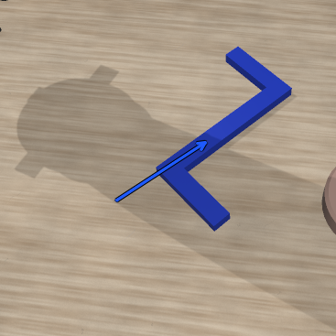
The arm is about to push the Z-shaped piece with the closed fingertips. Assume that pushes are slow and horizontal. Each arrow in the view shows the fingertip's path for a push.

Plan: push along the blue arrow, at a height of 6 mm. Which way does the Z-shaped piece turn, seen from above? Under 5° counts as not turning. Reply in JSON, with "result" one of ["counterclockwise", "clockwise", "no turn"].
{"result": "no turn"}
